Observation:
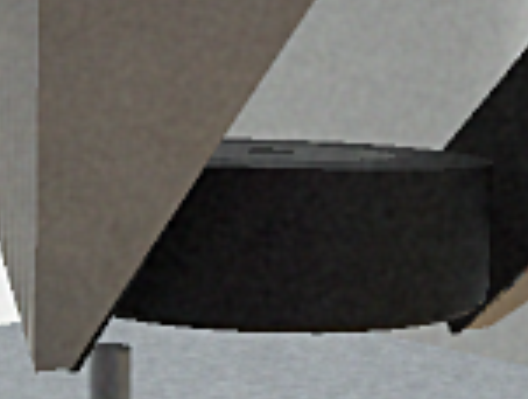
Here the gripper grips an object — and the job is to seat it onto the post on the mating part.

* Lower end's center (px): [266, 289]

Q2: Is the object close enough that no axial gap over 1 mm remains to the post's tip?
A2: No
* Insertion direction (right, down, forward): [-0.01, 0.96, 0.27]
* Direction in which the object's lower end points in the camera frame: [0.00, 0.96, 0.28]

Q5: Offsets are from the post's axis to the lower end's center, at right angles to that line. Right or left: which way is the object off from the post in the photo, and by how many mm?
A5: Right, 16 mm

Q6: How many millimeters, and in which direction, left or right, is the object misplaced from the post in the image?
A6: 16 mm, right
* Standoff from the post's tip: 5 mm
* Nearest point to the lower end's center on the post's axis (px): [110, 297]

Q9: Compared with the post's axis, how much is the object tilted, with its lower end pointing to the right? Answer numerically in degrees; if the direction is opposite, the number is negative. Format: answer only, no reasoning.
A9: 0.3

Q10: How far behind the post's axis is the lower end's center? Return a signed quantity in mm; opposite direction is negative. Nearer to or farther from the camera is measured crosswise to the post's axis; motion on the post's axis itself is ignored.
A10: 7

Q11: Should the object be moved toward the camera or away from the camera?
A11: toward the camera
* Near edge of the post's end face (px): [108, 352]
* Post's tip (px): [110, 347]
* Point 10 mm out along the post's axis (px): [110, 248]
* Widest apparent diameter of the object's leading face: 438 px
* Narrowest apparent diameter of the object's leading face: 77 px
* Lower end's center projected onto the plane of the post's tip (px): [265, 336]
